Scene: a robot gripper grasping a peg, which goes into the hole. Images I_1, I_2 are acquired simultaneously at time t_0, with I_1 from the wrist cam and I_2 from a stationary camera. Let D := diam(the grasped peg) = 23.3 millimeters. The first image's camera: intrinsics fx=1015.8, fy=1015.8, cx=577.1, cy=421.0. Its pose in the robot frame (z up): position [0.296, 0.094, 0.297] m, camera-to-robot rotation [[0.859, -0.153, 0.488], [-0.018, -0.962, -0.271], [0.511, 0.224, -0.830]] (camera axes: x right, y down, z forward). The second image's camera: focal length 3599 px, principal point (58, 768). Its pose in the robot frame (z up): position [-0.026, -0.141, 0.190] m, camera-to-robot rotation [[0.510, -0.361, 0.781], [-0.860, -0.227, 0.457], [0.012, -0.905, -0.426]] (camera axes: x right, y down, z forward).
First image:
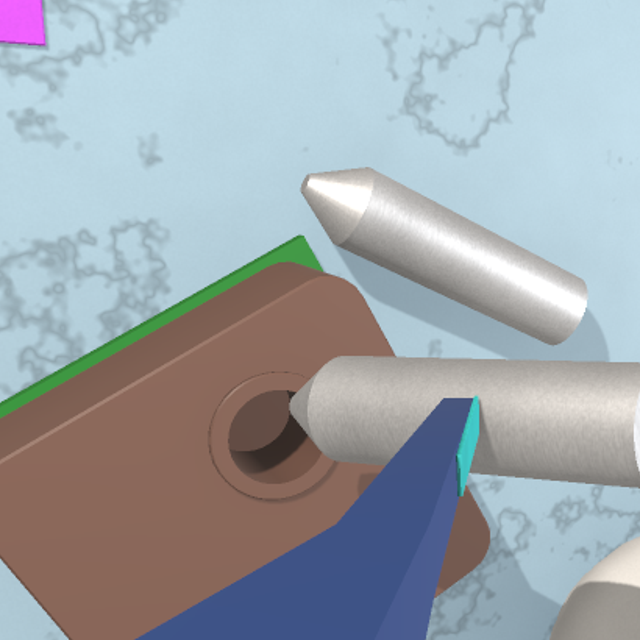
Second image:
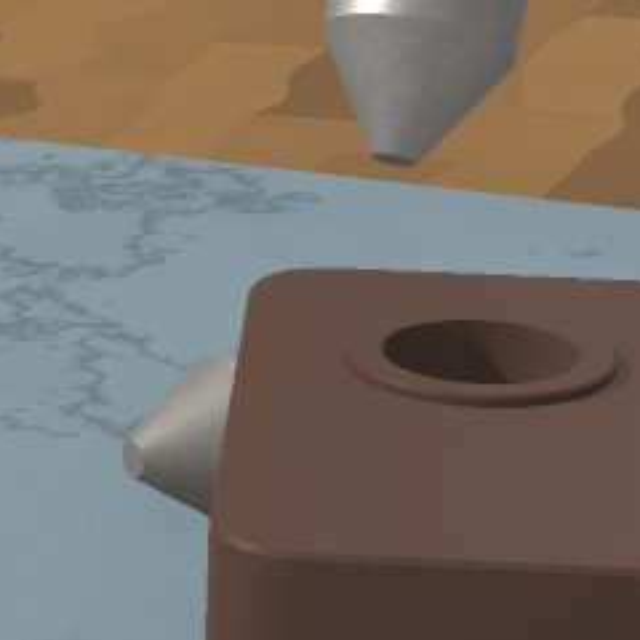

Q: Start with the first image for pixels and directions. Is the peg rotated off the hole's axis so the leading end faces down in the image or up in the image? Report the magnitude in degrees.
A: Down, 4°
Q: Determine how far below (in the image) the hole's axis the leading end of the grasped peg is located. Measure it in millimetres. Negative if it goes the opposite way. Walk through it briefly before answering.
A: Leading end at (298, 406), hole at (278, 437)
Gap along the axis ≈ 21.5 mm
Pushed straight in, it lands at (273, 387)
Its miss has a component of 50.3 px up in the image
Scale that way ≈ 3.97 px/mm
Offset = 50.3 / 3.97 = 12.7 mm
So: -12.7
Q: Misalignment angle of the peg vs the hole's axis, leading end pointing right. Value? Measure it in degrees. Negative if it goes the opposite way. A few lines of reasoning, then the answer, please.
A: Leading end at (298, 406)
50 mm back along its center line: (482, 416)
If it were straight, that would be at (374, 463)
The difference has a component of 124.3 px right
At about 4.87 px/mm, that's 124.3 / 4.87 = 25.5 mm
Its tail end leans asin(25.5 / 50) = 31° that way, so its leading end points left
So: -31
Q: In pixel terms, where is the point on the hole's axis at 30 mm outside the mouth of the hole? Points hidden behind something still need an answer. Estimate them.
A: (314, 469)
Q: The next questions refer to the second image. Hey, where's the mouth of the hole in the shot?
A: (480, 351)
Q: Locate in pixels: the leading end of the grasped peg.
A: (394, 160)
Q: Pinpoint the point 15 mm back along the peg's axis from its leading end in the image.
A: (420, 38)
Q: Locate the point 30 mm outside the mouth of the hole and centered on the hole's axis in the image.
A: (496, 104)
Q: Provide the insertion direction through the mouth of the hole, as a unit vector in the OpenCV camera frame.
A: [-0.01, 0.90, 0.43]
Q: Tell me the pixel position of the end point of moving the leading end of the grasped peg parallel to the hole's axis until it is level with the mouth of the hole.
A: (384, 333)
